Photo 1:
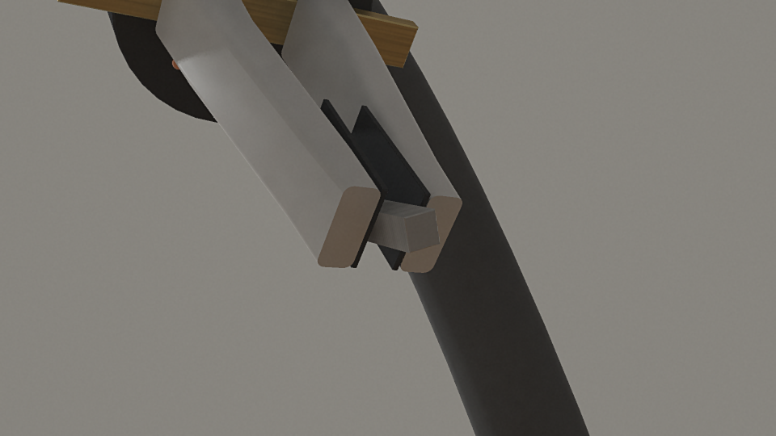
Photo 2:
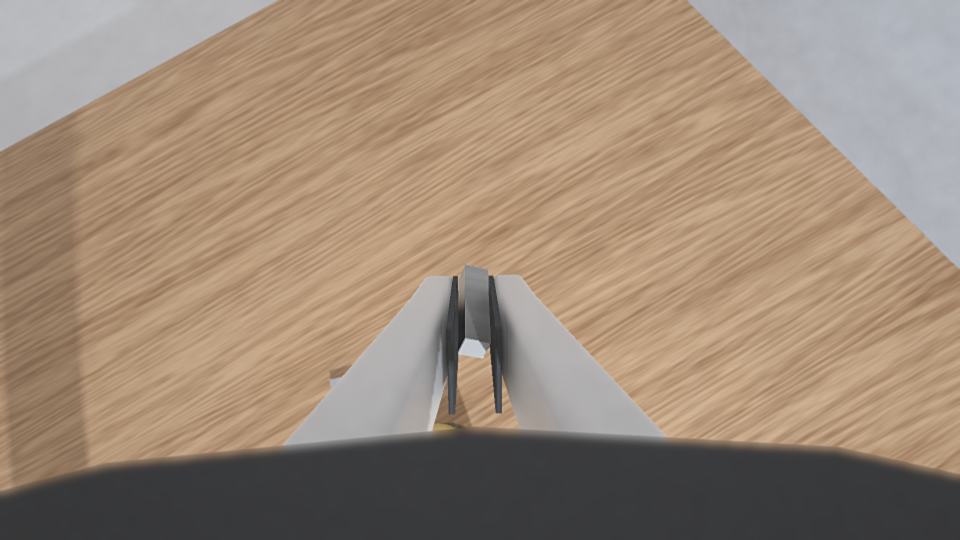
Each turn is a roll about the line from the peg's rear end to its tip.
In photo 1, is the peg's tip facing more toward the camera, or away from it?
toward

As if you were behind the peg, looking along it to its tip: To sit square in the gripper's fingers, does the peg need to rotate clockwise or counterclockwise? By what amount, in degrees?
19° counterclockwise
